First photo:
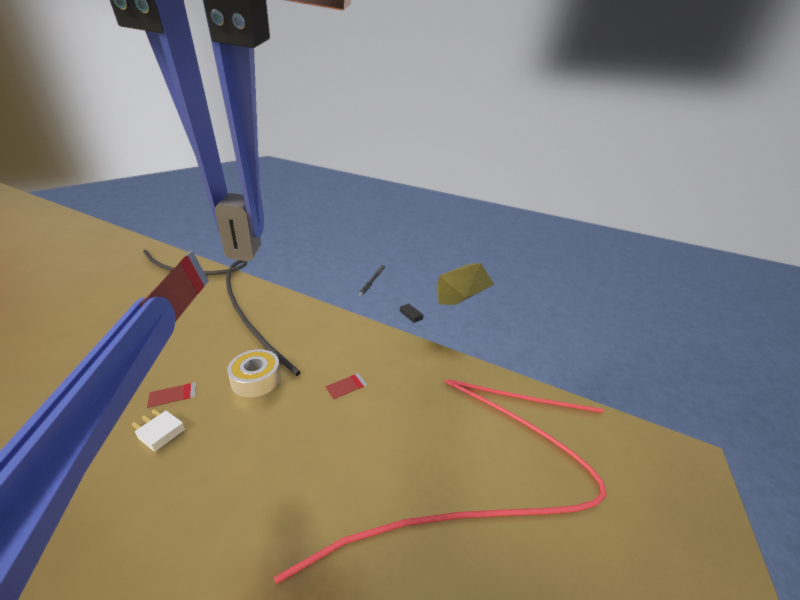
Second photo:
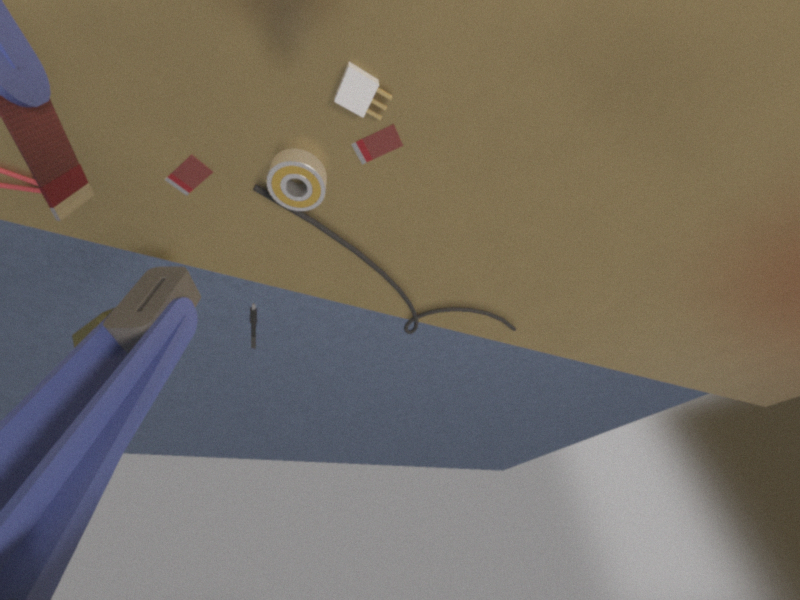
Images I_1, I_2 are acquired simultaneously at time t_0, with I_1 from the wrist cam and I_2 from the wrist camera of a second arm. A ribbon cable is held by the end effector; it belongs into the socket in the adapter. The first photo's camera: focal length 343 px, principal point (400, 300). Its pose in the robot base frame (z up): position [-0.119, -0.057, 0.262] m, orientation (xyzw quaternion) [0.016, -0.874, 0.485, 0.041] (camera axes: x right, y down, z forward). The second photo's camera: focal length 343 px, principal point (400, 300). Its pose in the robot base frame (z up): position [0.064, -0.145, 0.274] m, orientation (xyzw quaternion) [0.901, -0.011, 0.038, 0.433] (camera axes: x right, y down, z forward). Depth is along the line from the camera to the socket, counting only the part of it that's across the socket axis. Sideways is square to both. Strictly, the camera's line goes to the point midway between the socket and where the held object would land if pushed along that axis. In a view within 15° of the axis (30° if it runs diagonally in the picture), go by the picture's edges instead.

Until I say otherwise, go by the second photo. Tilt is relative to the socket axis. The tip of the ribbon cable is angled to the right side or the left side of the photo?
It is angled to the left side.

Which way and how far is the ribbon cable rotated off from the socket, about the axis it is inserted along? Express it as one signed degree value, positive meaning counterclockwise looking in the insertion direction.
+9°

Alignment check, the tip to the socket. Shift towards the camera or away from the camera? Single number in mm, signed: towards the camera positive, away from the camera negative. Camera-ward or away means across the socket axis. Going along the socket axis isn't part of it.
-4.7
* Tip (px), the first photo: (200, 266)
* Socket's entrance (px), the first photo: (233, 235)
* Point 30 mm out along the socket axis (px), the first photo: (212, 263)
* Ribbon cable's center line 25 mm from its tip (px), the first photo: (169, 301)
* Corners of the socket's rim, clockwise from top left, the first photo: (228, 219), (232, 220), (238, 249), (234, 249)
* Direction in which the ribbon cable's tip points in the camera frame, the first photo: [0.12, -0.69, 0.72]
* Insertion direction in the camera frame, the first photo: [0.00, -0.65, 0.76]
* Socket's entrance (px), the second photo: (151, 293)
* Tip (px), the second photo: (76, 206)
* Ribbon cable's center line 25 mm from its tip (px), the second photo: (32, 117)
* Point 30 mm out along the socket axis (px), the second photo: (108, 228)
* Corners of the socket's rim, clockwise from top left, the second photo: (161, 277), (165, 277), (140, 310), (135, 310)
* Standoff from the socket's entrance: 41.4 mm
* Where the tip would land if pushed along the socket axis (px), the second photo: (144, 303)
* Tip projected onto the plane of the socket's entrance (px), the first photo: (231, 225)

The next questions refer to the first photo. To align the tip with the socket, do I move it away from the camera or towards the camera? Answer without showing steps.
Away

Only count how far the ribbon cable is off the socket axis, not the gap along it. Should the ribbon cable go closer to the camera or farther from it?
Farther

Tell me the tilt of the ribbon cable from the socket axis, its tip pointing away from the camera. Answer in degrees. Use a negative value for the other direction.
-7

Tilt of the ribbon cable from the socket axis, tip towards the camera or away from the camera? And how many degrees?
Towards, 7 degrees
